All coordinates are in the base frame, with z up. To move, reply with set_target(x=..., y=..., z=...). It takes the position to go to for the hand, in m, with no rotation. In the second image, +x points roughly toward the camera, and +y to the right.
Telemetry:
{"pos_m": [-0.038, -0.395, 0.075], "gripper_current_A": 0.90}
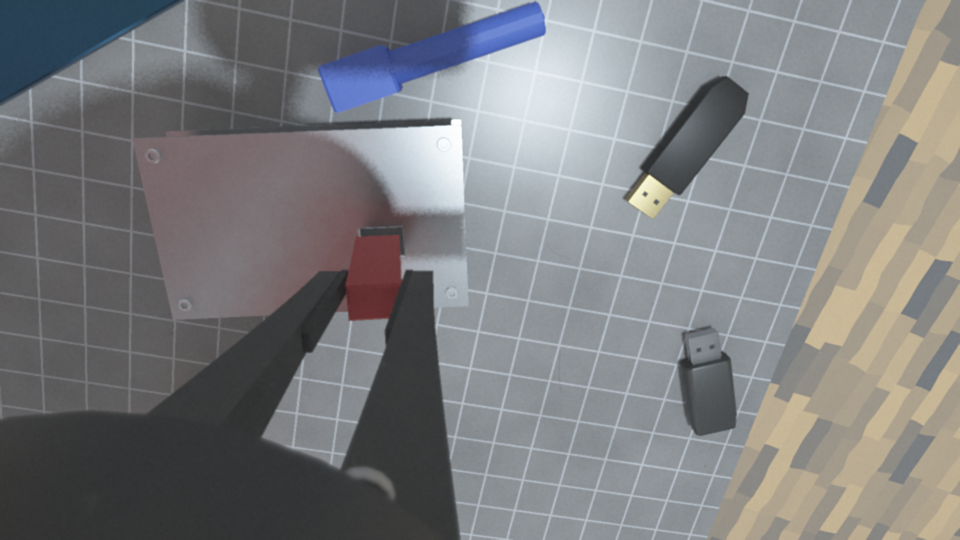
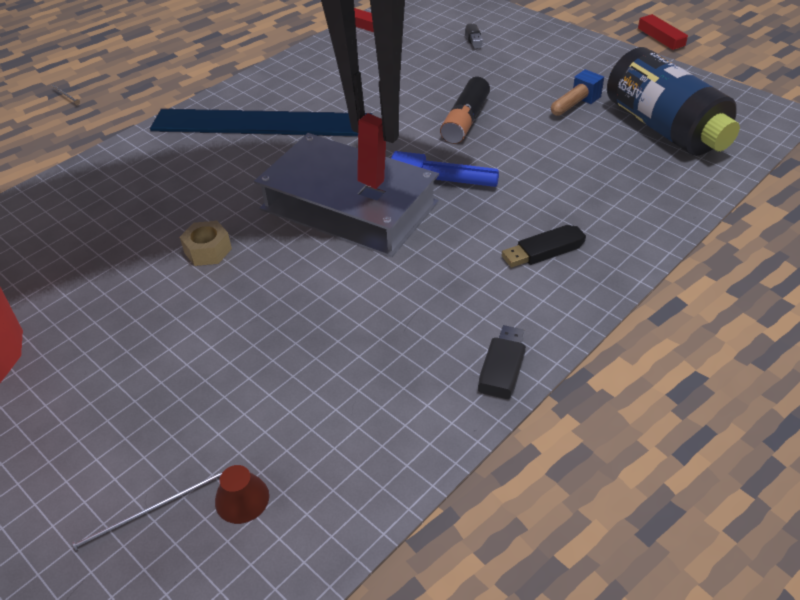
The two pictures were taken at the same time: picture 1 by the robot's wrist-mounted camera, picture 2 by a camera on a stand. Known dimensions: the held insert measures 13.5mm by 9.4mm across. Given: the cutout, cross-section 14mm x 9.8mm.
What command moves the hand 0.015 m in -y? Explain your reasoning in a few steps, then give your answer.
Now at [-0.038, -0.395, 0.075]
Move by [0.000, -0.015, 0.000]
x: -0.038 + 0.000 = -0.038
y: -0.395 - 0.015 = -0.410
z: 0.075 + 0.000 = 0.075
Answer: set_target(x=-0.038, y=-0.410, z=0.075)
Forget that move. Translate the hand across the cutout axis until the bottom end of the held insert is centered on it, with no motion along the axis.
set_target(x=-0.038, y=-0.395, z=0.075)
